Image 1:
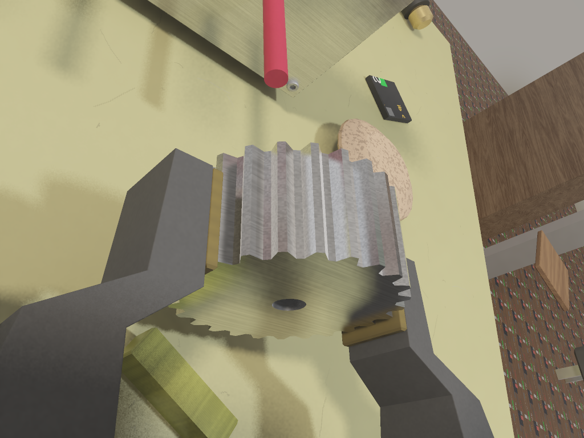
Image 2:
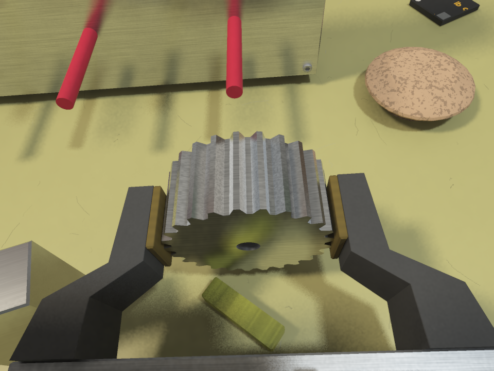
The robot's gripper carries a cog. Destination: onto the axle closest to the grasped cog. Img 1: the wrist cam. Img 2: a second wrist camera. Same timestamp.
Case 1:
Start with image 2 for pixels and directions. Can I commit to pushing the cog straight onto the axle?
Not yet. Shift the cog 4.2 mm to the left and 1.7 mm toward the viewer. Then guide it straight on.
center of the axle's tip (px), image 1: (276, 78)
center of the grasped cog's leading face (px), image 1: (287, 210)
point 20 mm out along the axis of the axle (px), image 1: (278, 134)
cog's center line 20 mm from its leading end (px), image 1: (288, 288)
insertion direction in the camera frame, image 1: [-0.04, -0.85, 0.52]
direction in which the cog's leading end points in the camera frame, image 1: [-0.02, -0.86, 0.50]
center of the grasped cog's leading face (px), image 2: (246, 179)
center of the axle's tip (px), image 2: (234, 92)
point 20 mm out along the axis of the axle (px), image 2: (234, 130)
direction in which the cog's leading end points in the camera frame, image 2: [-0.02, -0.86, 0.50]
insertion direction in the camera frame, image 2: [-0.02, -0.85, 0.53]
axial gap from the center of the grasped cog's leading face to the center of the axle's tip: 40.3 mm
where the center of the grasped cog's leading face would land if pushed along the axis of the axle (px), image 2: (244, 95)
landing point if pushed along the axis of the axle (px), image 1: (282, 90)
